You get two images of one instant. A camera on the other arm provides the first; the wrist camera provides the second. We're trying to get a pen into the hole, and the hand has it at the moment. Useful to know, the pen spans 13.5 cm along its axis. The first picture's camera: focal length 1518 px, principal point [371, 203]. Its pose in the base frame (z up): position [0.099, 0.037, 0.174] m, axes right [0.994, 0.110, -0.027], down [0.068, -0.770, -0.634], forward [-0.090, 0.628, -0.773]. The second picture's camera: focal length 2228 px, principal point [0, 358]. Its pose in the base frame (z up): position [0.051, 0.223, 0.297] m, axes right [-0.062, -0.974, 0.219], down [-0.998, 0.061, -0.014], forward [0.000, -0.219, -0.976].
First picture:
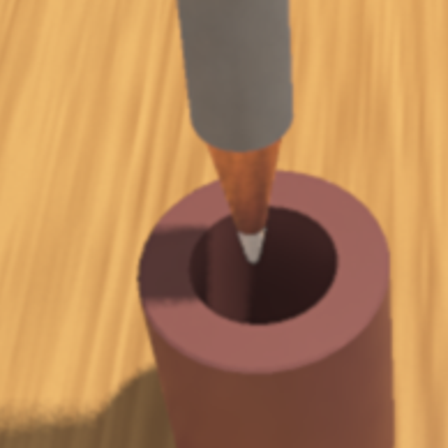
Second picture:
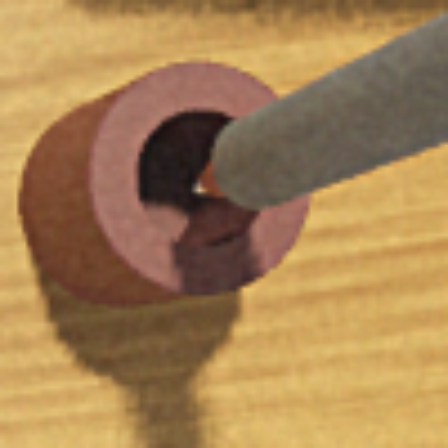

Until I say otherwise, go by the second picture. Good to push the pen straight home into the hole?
Not yet. Swing the pen's tail end 2.3° toward the bottom of the picture, pivoting on its leading end. Then push it straight in.
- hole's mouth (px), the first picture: [263, 263]
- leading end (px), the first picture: [253, 258]
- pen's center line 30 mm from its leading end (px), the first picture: [238, 67]
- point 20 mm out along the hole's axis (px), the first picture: [247, 146]
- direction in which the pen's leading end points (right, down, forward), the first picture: [-0.01, 0.65, 0.76]
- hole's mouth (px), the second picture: [202, 177]
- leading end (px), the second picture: [199, 188]
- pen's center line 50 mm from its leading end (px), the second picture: [337, 127]
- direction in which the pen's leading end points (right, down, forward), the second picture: [-0.19, 0.05, 0.98]
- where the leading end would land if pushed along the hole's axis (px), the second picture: [198, 188]
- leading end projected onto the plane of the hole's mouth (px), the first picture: [253, 259]
